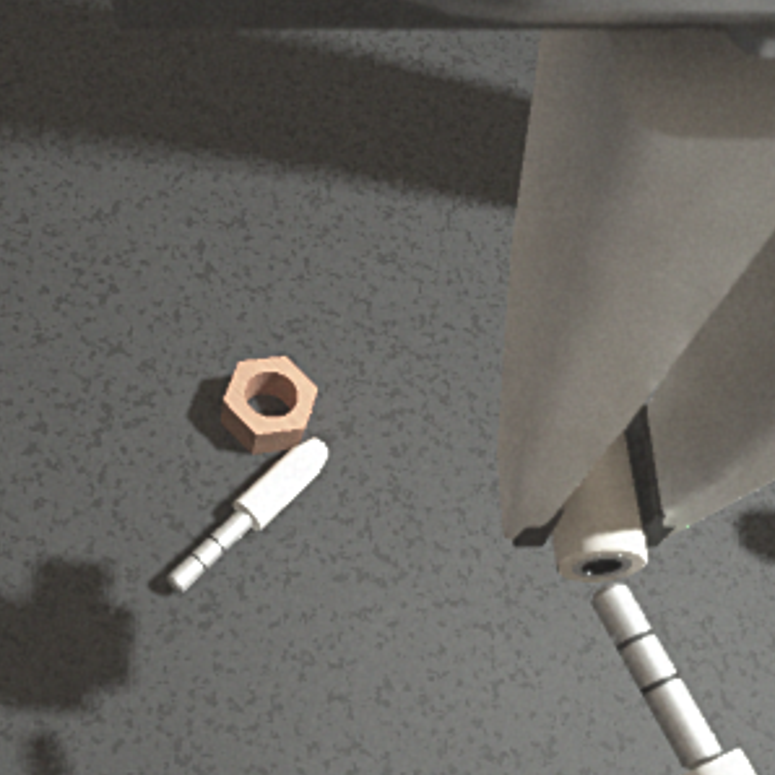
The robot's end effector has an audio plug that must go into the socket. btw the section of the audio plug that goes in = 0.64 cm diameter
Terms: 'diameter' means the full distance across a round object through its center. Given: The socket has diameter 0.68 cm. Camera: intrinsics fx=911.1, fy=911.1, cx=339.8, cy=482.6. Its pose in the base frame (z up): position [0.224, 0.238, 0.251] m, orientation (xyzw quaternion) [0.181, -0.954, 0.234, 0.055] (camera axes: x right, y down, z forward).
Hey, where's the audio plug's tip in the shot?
(605, 589)
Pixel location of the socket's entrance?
(601, 566)
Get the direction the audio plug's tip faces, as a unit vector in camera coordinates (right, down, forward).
[-0.38, -0.83, 0.41]
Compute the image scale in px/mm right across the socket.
6.2
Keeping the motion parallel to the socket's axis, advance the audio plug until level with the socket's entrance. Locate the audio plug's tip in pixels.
(601, 563)
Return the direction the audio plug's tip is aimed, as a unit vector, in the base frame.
[0.65, -0.75, -0.08]
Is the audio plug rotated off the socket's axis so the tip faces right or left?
left
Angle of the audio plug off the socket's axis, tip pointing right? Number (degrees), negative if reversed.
-20
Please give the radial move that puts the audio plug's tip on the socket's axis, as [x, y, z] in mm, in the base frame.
[-0.5, -0.1, -1.1]
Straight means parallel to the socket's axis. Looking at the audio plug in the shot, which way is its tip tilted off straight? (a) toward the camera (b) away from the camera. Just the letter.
a
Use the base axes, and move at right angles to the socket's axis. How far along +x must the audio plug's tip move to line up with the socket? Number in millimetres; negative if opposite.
-0.5
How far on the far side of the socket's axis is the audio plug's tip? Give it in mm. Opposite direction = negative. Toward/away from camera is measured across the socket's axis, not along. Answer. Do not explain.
-1.2
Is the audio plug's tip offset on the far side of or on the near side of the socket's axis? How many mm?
near side, 1.2 mm
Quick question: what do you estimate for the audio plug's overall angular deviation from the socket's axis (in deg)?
22°
